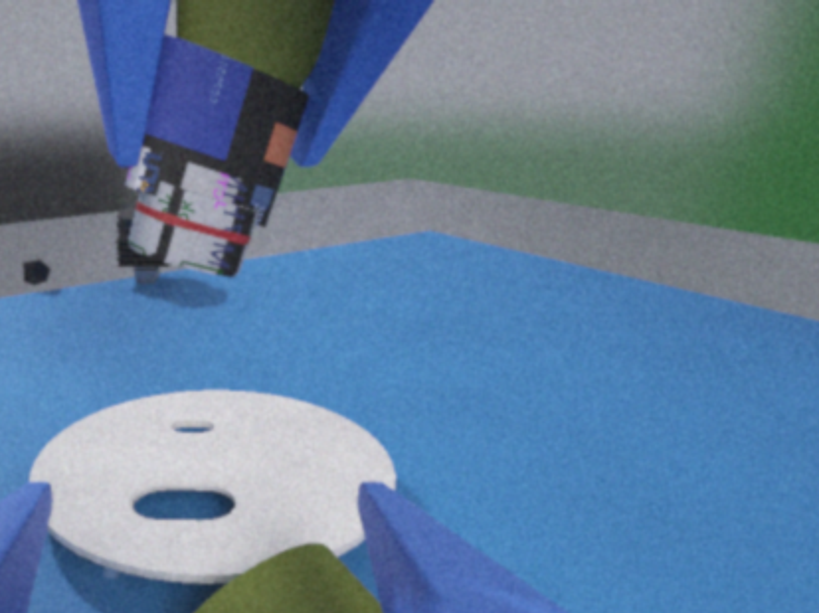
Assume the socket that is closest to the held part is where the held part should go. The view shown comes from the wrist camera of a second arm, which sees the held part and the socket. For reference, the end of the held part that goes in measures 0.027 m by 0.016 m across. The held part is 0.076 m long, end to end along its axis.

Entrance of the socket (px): (183, 499)
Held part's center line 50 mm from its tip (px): (256, 11)
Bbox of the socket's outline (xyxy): [132, 482, 235, 518]
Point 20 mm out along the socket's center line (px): (181, 439)
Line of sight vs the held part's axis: 81.8 deg
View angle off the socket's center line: 57.7 deg
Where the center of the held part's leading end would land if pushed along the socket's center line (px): (192, 527)
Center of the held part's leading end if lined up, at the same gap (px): (174, 247)
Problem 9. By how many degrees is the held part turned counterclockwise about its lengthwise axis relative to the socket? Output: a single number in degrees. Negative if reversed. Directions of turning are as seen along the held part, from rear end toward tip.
27.6
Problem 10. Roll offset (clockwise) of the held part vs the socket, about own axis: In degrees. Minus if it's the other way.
-27.6
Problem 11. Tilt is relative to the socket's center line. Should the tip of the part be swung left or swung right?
It should be swung right.
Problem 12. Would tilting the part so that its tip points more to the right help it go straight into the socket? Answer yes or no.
yes
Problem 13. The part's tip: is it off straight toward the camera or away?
Toward, by 4.7°.
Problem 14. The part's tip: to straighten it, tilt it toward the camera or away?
Away, by 4.7°.
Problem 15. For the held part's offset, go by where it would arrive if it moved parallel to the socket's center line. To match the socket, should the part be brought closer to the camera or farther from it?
Farther
